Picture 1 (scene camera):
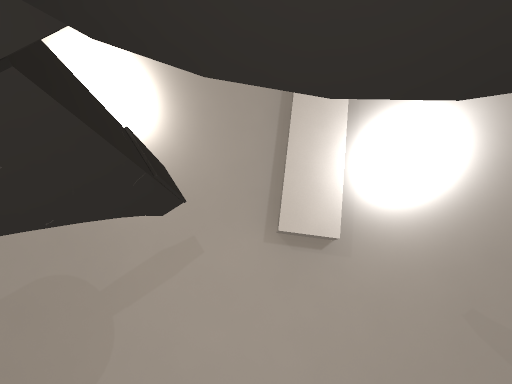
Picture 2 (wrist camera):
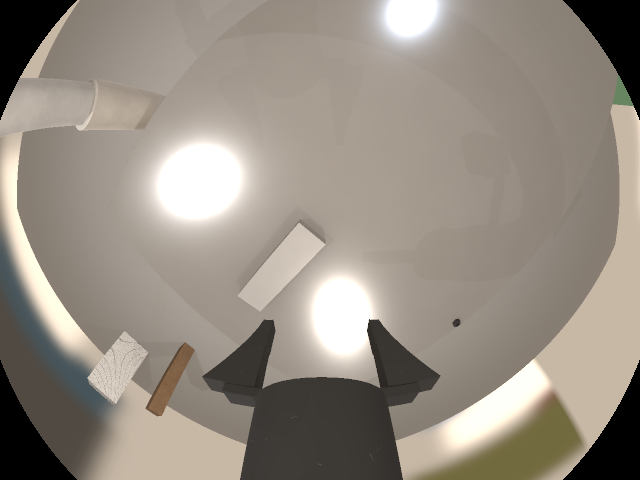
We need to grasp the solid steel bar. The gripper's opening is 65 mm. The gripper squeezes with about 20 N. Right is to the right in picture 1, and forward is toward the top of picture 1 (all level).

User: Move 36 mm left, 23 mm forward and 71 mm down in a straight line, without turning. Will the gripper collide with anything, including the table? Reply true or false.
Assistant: false
